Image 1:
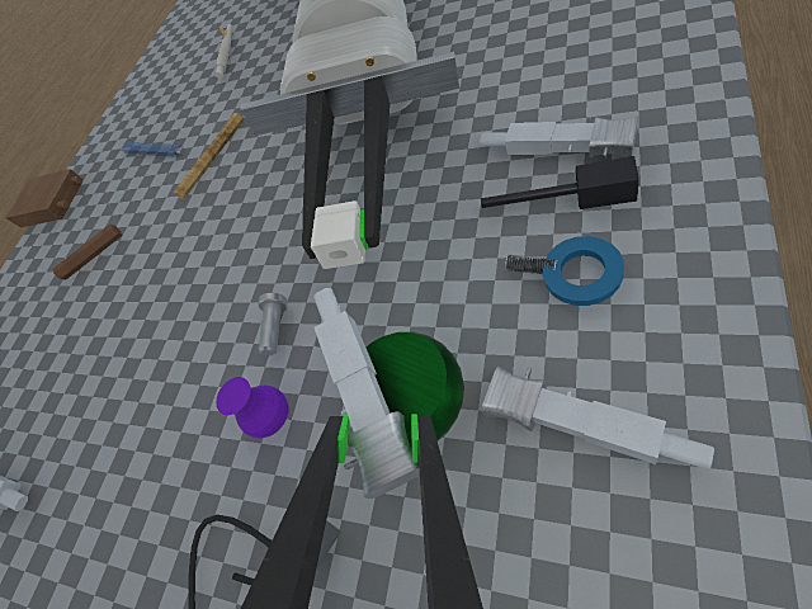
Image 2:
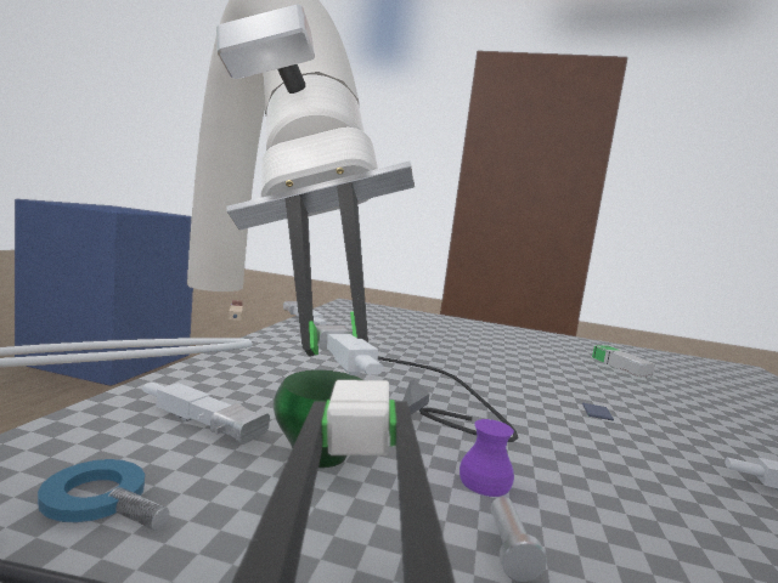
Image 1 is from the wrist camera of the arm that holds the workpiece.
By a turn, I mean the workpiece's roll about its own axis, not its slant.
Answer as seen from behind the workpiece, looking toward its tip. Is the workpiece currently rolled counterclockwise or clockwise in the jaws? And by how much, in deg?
Counterclockwise, 18.4 degrees
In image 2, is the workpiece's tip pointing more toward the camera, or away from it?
Toward
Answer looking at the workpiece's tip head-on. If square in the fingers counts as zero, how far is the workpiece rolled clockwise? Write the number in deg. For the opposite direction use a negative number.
+18.4
